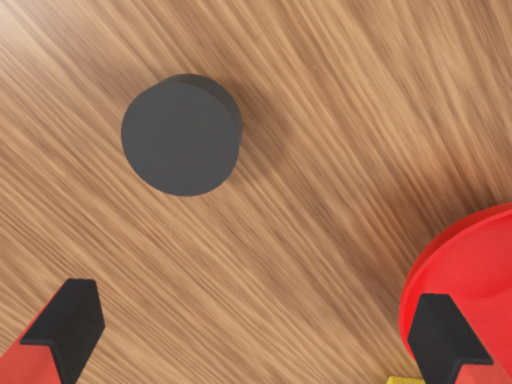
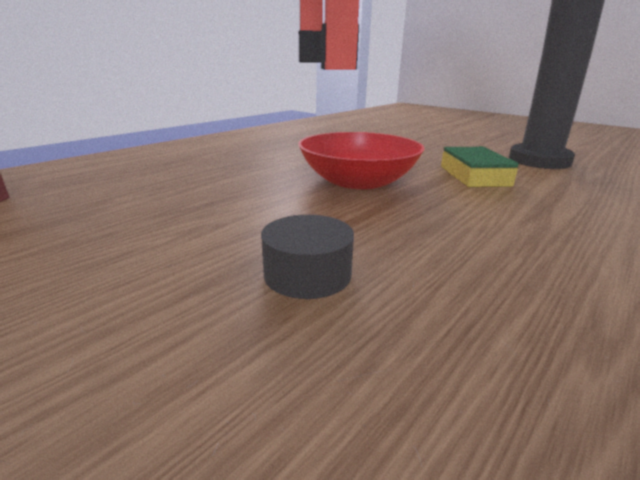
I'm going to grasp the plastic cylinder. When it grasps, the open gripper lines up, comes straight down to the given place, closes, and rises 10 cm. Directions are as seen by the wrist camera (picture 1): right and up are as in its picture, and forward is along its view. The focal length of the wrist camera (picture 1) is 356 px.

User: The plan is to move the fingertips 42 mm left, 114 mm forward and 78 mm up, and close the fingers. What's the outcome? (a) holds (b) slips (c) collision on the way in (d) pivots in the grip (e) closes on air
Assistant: a

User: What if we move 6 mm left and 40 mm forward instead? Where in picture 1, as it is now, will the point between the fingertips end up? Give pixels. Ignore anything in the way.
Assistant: [242, 279]

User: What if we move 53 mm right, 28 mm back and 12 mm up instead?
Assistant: [478, 298]

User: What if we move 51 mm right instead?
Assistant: [416, 310]
